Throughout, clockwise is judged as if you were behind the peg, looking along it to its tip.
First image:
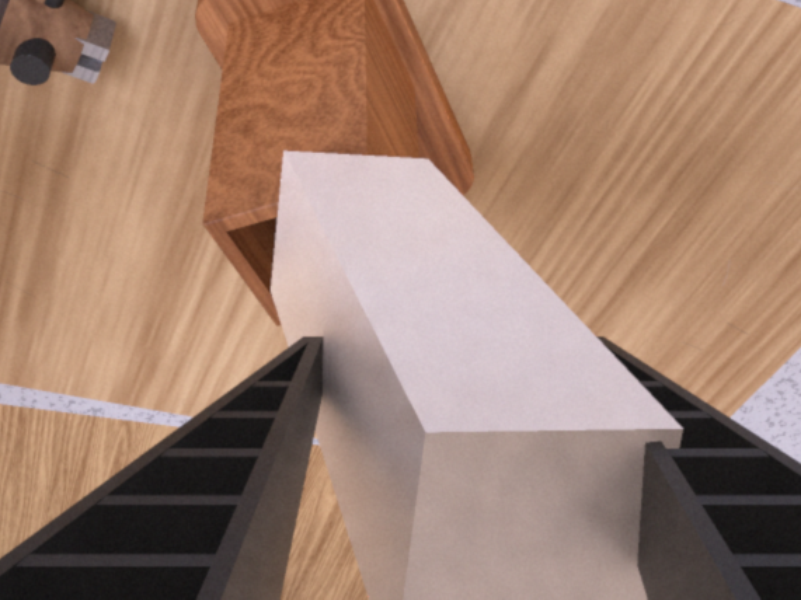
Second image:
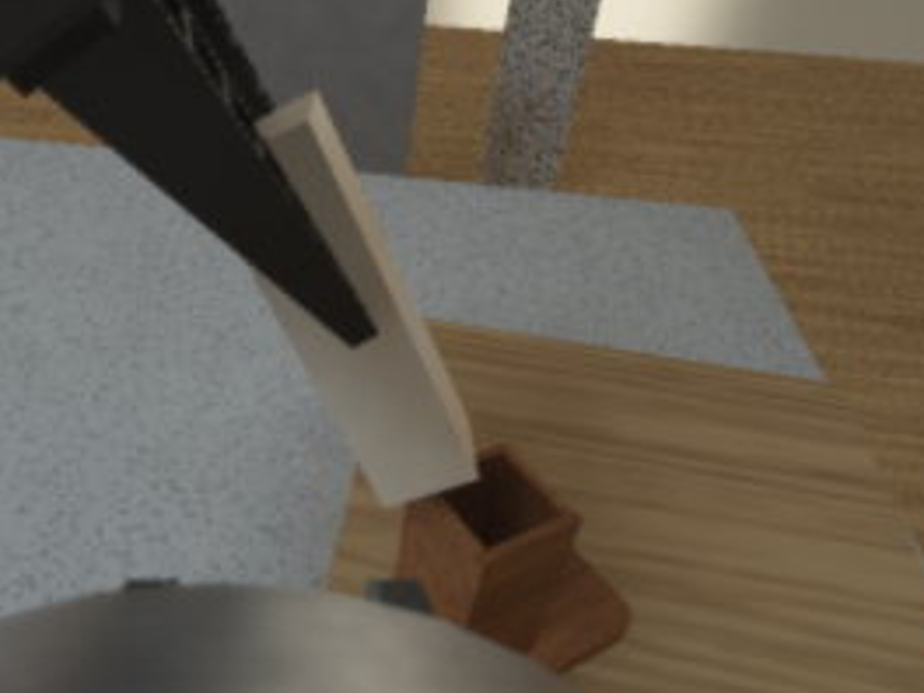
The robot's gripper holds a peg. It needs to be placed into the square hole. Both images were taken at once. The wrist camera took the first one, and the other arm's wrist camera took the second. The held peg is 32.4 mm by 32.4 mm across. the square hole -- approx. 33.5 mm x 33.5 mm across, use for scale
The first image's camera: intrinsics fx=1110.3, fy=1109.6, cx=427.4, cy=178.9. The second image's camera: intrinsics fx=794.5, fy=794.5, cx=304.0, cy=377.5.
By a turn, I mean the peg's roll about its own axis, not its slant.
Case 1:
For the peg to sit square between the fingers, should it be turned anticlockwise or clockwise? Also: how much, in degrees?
Anticlockwise, 7 degrees
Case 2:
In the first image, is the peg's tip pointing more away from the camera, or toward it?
Away
